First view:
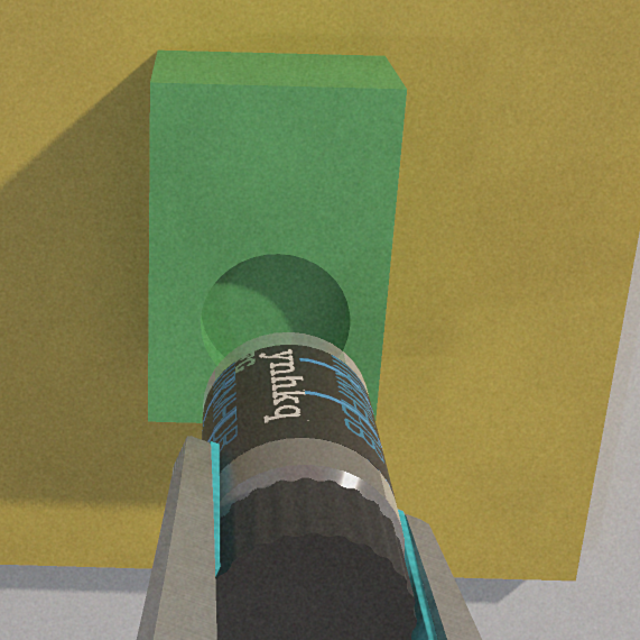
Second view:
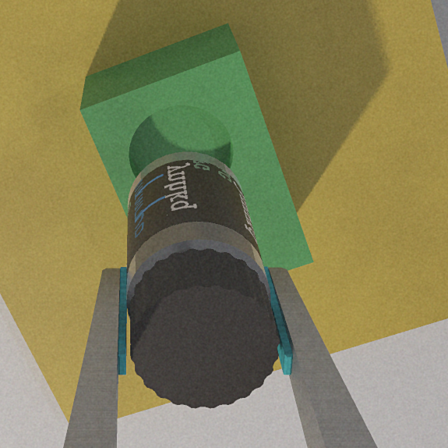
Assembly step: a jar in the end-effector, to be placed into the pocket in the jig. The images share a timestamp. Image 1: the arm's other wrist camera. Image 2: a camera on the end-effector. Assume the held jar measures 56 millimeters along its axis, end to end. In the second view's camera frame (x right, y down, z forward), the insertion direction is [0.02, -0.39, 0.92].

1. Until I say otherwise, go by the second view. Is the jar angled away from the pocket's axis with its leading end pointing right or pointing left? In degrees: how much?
0°
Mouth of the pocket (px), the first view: (275, 323)
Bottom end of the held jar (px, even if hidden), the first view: (284, 401)
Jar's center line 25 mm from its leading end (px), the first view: (294, 483)
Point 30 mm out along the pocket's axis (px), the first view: (283, 399)
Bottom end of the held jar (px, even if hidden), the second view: (185, 201)
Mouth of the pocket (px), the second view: (181, 154)
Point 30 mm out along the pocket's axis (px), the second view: (188, 205)
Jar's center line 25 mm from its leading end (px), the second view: (192, 255)
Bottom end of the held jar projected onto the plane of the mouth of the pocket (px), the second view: (178, 152)
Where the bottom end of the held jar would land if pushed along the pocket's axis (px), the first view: (276, 328)
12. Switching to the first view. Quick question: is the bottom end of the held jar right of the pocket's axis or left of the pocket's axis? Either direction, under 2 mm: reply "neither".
neither
